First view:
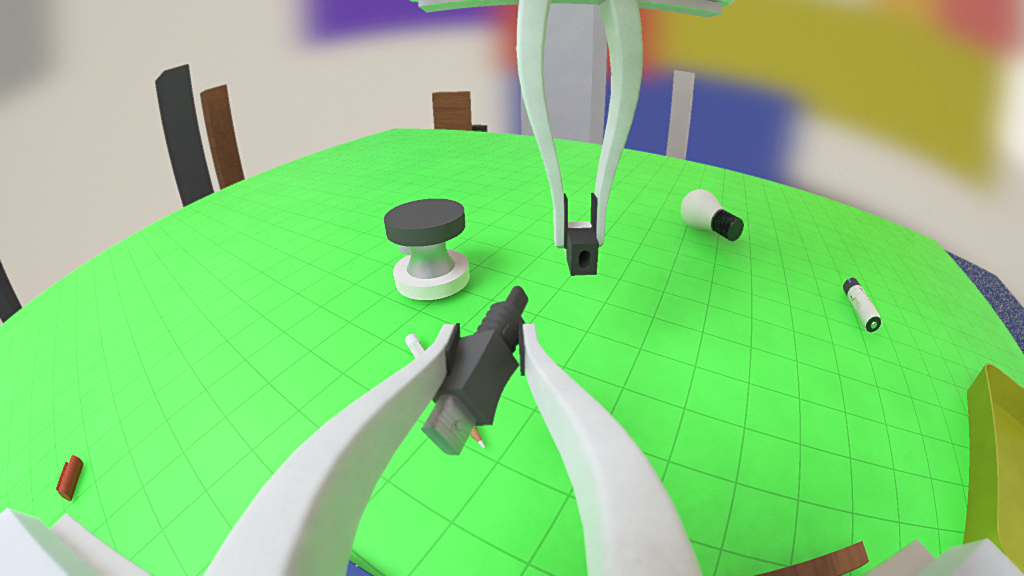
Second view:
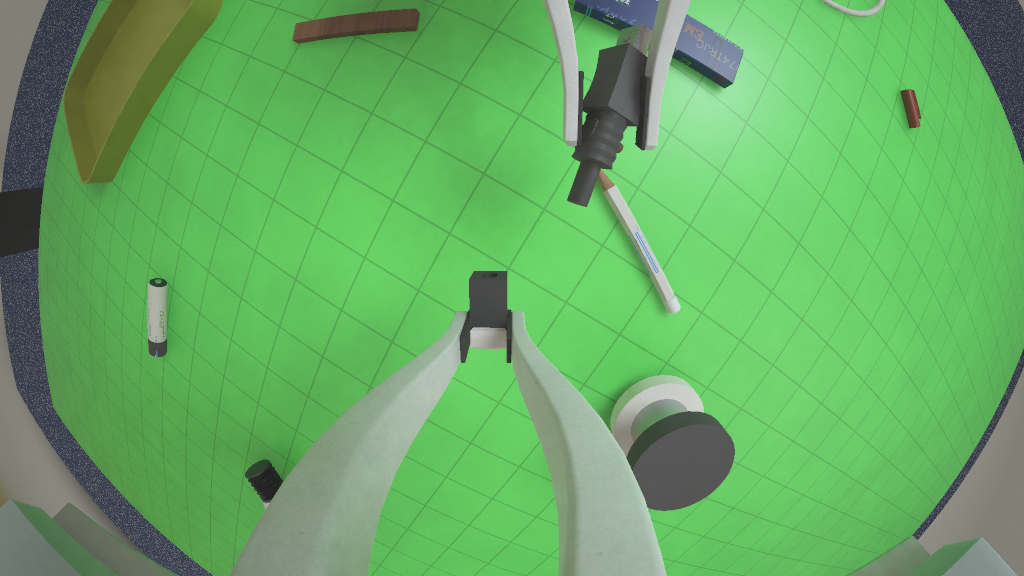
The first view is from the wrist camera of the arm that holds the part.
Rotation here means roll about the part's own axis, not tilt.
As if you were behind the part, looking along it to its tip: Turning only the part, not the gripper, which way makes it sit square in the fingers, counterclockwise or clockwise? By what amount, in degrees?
31 degrees clockwise
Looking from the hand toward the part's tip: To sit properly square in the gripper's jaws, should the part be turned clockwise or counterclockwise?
Clockwise
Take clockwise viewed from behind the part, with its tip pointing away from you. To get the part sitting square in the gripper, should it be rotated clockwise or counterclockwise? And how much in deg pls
31 degrees clockwise
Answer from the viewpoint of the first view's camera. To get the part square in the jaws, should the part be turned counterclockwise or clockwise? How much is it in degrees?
31 degrees clockwise
